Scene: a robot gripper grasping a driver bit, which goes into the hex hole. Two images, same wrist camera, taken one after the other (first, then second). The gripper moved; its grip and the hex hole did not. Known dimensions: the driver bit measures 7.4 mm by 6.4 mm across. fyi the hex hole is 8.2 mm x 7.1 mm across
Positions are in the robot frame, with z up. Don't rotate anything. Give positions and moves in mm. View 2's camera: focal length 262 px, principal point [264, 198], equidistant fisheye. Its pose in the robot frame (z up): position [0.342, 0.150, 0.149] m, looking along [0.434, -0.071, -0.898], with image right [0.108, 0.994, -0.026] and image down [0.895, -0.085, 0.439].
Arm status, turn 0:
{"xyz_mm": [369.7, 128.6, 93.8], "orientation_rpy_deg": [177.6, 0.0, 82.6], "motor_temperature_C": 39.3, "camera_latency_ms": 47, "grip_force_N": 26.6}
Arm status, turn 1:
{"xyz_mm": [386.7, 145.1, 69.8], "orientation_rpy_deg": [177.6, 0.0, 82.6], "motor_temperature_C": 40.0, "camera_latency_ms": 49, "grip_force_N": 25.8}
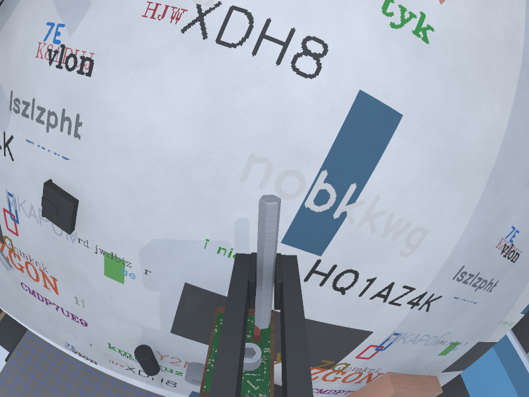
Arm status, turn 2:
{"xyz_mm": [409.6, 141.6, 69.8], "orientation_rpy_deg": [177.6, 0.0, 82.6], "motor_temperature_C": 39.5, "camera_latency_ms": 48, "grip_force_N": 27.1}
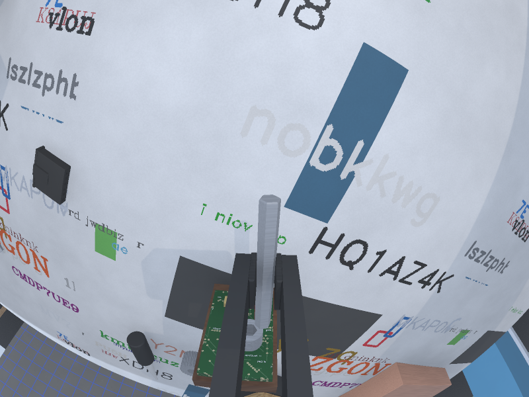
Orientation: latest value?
[177.6, 0.0, 82.6]
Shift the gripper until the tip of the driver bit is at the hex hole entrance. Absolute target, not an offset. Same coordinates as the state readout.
[415.1, 134.3, 69.2]
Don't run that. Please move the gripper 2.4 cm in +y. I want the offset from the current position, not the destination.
[0.0, 24.0, 0.0]
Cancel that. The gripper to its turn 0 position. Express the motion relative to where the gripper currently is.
[-39.9, -13.0, 24.0]
